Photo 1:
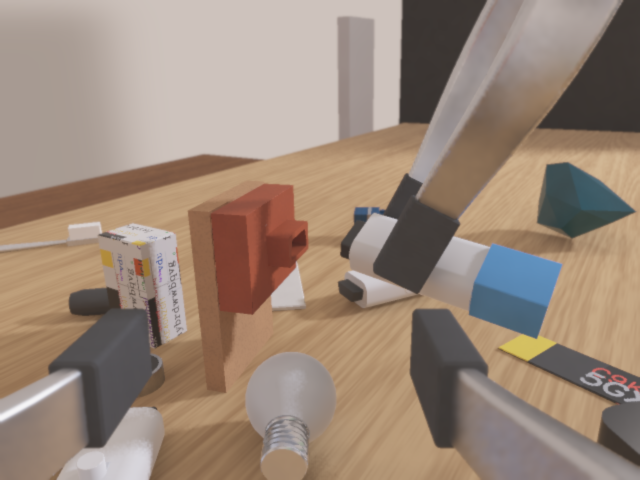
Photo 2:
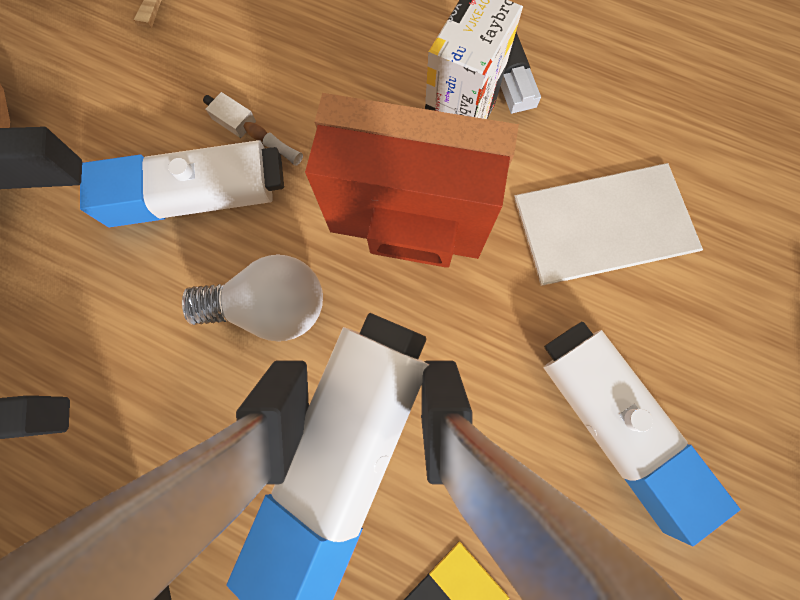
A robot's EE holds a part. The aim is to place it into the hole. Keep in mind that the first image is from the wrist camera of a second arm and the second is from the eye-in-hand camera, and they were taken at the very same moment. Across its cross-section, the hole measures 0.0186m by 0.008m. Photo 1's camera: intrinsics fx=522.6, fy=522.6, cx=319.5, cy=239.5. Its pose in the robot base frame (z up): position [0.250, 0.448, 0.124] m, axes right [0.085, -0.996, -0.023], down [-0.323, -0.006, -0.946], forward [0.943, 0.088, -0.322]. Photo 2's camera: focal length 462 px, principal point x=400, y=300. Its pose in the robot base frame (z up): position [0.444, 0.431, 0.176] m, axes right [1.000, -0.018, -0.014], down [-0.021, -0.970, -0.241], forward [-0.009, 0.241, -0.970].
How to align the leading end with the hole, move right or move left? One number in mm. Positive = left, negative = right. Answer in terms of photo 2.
0.1

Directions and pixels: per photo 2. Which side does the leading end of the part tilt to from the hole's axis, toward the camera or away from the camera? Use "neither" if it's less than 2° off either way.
Toward

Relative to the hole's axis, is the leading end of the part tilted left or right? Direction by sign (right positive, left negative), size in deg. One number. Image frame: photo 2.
12

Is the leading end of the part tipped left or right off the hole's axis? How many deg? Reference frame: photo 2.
Right, 12°

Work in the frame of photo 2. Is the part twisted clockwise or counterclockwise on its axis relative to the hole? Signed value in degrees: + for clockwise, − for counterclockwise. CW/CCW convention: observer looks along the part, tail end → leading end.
-26

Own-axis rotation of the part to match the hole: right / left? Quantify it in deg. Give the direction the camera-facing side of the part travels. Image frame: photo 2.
Right, 26°

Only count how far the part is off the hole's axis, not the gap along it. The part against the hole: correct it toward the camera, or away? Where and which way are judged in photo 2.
away

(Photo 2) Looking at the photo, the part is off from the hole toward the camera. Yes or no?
Yes

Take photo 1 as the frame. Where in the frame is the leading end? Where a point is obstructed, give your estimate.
x=349, y=236

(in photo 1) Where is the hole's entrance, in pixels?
x=299, y=243

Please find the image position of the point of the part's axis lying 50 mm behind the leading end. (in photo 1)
x=477, y=278

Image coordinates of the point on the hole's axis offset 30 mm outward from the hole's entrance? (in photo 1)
x=372, y=249

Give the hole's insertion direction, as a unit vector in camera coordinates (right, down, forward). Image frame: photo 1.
[-0.96, -0.07, 0.28]

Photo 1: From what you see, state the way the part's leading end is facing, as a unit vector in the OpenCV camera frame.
[-0.86, -0.29, 0.42]

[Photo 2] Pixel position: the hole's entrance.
x=409, y=253

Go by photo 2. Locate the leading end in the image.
x=395, y=323

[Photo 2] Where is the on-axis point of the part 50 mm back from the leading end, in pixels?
x=316, y=507

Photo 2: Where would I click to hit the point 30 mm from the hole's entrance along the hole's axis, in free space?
x=387, y=360

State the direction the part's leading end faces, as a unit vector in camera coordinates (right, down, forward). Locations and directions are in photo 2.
[0.39, -0.92, 0.06]

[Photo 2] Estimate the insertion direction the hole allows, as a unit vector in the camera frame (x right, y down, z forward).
[0.19, -0.95, 0.23]

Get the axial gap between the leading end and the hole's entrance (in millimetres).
20.8 mm

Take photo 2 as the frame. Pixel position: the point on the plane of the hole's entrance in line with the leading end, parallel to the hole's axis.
x=410, y=248

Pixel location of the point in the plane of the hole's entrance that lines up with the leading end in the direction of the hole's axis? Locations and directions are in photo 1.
x=298, y=233
